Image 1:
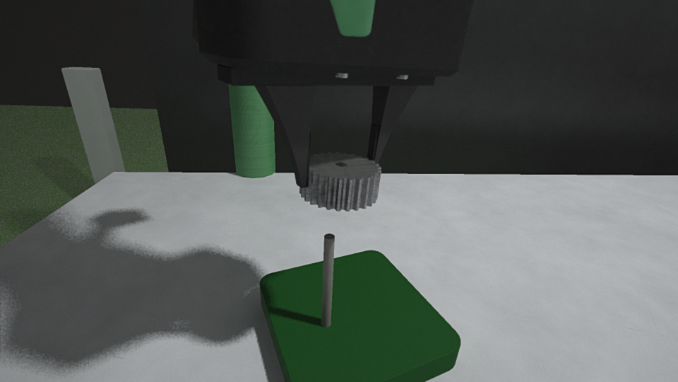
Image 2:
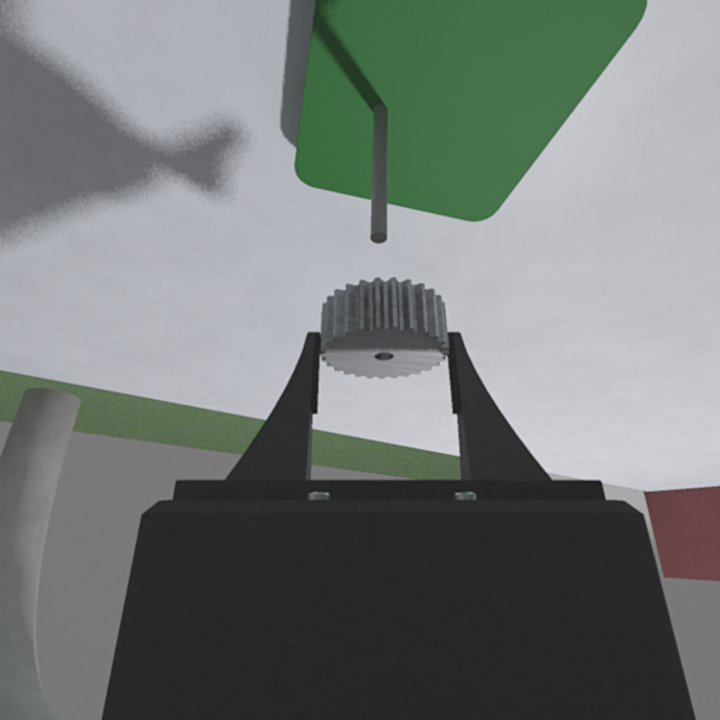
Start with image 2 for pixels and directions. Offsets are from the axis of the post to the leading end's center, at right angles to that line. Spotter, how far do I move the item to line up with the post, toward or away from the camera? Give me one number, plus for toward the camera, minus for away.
+3.8 mm
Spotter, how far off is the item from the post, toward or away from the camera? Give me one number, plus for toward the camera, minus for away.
-3.8 mm
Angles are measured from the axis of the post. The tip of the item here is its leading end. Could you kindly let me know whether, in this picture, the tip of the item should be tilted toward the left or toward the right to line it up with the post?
The tip should be tilted toward the right.
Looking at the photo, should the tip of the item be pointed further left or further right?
It should be pointed further right.
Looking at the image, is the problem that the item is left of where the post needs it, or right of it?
It's right of it.
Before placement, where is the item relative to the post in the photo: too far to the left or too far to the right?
It's too far to the right.
